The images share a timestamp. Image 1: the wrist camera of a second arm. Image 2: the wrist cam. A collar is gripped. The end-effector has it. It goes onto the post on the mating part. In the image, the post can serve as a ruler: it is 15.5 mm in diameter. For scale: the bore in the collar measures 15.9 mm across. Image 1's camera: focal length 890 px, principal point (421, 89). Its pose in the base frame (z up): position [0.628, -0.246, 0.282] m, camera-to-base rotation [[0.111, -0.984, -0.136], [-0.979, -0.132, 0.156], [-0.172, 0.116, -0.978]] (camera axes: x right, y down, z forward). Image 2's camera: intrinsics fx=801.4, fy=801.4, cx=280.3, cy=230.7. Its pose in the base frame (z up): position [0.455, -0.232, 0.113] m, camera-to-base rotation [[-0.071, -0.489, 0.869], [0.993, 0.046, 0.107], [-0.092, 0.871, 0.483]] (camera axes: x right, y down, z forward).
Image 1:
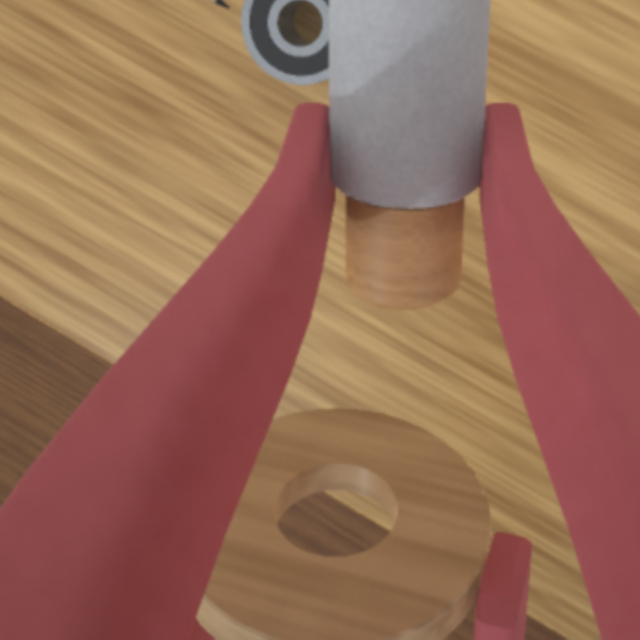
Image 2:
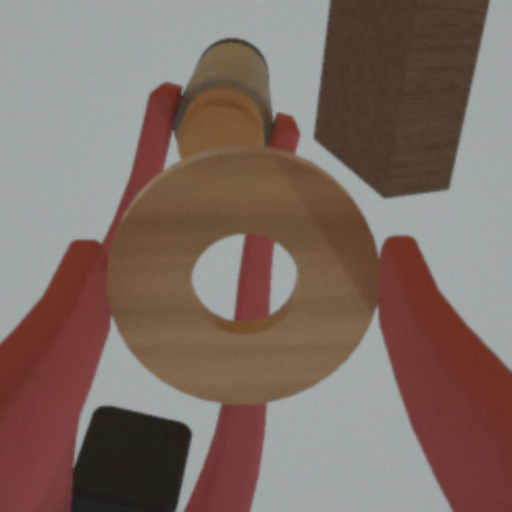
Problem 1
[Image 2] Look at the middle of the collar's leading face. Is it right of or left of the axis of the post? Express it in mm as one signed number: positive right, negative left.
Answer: 5.8
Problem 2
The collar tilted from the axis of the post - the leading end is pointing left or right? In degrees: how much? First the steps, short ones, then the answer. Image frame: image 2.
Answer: Leading end at (244, 273)
10 mm back along its center line: (246, 300)
If it were straight, that would be at (243, 300)
The difference has a component of 3.0 px right
At about 7.13 px/mm, that's 3.0 / 7.13 = 0.4 mm
Its back end leans asin(0.4 / 10) = 2° that way, so its leading end points left
Answer: left, 2°
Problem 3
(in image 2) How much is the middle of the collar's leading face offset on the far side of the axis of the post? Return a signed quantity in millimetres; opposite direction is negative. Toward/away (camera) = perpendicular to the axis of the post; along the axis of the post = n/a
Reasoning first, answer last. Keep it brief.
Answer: Image 2: leading end at (244, 273), post at (220, 144)
Image 1: leading end at (336, 507), post at (403, 283)
Let g be the gap along the axis, d the offset away from image 2's camera, and s the offset to the right in image 2
s ≈ 5.8 mm
In image 2 it looks 18.6 mm out along the axis: 0.23 g + 0.97 d - 0.09 s = 18.6
In image 1 it looks 28.5 mm out along the axis: 0.87 g + 0.48 d - 0.08 s = 28.5
Solving: g = 25.8 mm, d = 13.6 mm
Answer: 13.6
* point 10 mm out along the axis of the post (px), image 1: (402, 348)
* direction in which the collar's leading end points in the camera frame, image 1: [0.07, -0.95, -0.30]
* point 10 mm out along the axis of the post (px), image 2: (218, 157)
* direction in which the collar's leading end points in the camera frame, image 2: [-0.07, -0.33, 0.94]
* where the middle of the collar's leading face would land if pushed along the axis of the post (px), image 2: (245, 220)
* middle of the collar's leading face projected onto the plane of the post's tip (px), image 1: (336, 334)
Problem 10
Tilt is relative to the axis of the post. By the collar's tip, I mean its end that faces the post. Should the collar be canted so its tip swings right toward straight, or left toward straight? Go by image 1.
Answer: Left
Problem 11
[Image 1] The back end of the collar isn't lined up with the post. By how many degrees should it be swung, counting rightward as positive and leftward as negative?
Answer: +2°
